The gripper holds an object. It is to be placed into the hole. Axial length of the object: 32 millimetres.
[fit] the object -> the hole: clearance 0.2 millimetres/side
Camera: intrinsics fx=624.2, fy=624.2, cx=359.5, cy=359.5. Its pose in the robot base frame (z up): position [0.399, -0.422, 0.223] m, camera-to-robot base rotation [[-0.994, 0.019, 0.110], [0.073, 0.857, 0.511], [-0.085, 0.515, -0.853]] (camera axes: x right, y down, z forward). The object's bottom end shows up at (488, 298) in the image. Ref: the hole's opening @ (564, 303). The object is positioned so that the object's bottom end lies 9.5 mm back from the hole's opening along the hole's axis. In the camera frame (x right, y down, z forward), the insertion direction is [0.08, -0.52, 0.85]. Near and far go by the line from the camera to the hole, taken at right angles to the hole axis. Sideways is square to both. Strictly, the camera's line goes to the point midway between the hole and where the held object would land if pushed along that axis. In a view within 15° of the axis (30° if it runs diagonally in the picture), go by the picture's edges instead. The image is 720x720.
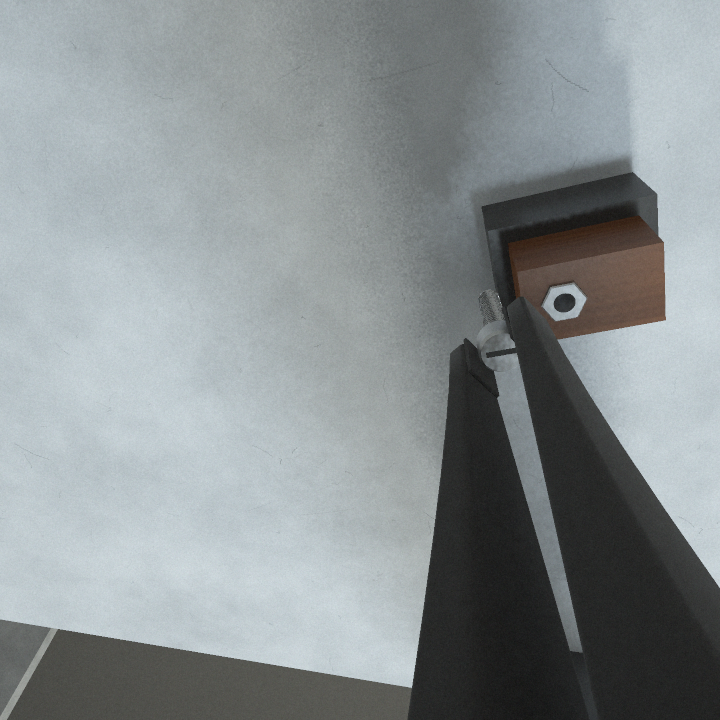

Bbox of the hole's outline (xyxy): [553, 293, 575, 312]
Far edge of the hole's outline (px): (567, 311)
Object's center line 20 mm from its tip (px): (496, 330)
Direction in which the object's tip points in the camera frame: [0.07, -0.48, 0.87]
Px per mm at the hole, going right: 3.6
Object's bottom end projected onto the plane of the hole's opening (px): (485, 284)

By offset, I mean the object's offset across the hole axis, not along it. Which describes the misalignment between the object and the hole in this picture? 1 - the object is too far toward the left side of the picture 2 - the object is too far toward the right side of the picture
1

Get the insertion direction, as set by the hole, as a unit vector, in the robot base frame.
[0.00, 0.00, -1.00]

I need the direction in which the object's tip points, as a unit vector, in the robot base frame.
[0.01, 0.03, -1.00]

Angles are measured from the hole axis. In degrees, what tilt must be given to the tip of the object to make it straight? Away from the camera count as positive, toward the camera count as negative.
-2°

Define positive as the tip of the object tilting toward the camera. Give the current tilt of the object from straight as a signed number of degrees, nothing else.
-2

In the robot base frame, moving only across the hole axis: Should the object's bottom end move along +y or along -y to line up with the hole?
+y

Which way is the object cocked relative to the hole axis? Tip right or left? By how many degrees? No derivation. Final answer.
Left, 1°

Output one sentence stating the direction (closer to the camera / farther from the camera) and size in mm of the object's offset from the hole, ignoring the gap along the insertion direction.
The object is 14.0 mm closer to the camera.

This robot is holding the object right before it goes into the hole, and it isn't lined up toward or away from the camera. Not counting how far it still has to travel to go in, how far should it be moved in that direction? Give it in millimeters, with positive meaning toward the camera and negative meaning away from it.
-14.0 mm
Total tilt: 2°
